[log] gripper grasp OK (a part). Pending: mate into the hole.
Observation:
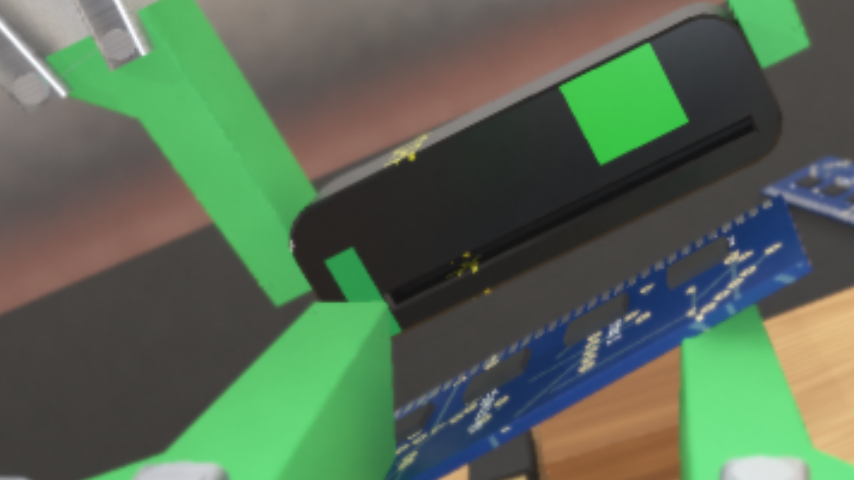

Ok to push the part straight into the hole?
Not yet. Swing the part's back end 3 degrees right and 3 degrees farther from the camera, pivoting on its leading end. Roll it 4 degrees clockwise, as seen from its back end. Move the part 3.6 mm left and 4.5 mm closer to the camera. Then push it straight in.
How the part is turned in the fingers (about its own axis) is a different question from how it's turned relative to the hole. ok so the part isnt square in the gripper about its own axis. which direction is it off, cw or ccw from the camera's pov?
ccw
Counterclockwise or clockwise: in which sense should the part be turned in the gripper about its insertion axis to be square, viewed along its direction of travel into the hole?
Clockwise
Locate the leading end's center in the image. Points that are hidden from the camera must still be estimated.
(578, 314)
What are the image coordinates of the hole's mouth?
(570, 214)
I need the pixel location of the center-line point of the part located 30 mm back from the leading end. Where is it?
(551, 398)
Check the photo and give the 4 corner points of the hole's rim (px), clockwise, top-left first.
(392, 293), (745, 121), (751, 133), (398, 304)
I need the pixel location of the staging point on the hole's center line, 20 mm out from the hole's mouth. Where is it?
(561, 255)
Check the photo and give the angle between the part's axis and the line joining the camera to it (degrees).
18 degrees
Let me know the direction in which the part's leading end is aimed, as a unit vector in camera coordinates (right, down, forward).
[0.00, -0.15, 0.99]
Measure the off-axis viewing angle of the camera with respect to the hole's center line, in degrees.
17 degrees
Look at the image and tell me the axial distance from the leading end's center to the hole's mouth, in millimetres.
29.4 mm
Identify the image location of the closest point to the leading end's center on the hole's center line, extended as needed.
(556, 278)
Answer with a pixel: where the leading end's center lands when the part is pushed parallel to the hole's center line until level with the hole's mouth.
(587, 245)
